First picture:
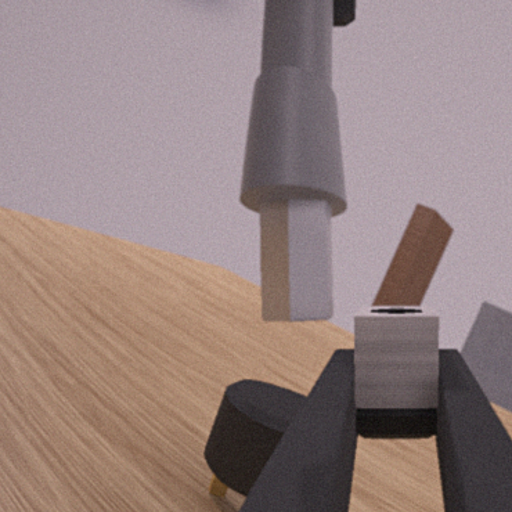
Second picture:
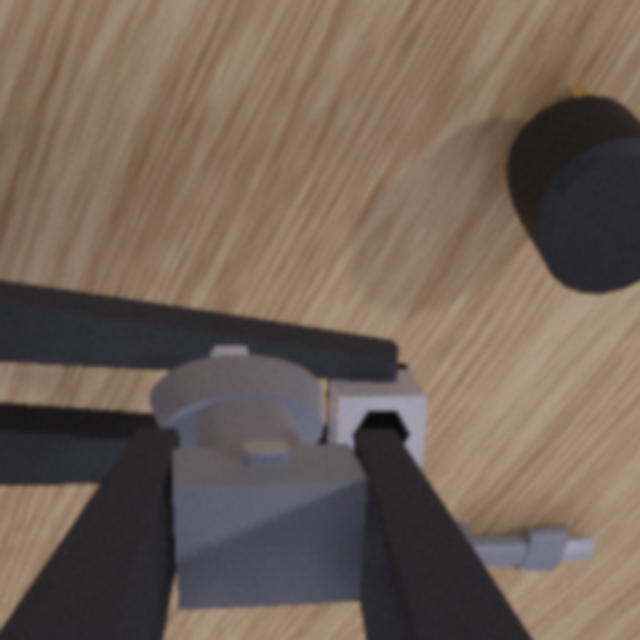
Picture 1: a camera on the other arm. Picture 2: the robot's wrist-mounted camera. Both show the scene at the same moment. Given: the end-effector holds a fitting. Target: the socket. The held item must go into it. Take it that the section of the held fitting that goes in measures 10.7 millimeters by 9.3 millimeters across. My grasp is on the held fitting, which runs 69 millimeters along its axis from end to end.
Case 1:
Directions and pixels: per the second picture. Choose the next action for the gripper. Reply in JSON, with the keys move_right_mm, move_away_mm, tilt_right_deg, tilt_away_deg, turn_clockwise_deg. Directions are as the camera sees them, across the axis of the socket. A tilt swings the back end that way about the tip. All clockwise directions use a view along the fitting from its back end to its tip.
{"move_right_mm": 24.8, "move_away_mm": 19.9, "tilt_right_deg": -4, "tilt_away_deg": 0, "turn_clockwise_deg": 0}
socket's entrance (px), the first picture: x=396, y=310
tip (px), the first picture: x=298, y=319
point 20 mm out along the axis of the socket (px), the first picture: x=396, y=208
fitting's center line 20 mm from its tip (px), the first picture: x=296, y=179
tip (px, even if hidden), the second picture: x=230, y=370
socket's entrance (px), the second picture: x=381, y=435
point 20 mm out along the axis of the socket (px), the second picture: x=399, y=478
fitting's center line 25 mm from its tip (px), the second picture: x=240, y=414
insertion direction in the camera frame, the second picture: [-0.01, -0.31, 0.95]
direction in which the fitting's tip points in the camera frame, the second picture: [-0.08, -0.29, 0.96]
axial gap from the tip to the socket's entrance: 2 mm
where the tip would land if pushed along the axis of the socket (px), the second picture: x=230, y=366
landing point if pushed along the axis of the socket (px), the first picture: x=299, y=333
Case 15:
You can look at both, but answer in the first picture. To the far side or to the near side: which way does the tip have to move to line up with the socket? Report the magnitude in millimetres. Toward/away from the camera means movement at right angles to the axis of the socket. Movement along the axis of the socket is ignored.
27 mm to the far side
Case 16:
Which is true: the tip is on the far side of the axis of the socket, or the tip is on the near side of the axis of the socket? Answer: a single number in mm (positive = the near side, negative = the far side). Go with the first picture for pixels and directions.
27
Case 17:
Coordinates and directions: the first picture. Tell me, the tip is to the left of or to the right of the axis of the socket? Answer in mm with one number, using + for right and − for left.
-16
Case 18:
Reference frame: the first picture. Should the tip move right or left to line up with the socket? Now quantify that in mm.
16 mm right
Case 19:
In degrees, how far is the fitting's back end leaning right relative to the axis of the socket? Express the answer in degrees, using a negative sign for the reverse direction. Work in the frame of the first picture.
-1
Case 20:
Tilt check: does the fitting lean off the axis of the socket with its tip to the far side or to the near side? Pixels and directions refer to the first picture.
near side
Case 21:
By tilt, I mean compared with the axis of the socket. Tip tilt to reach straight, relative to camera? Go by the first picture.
4° away from the camera.
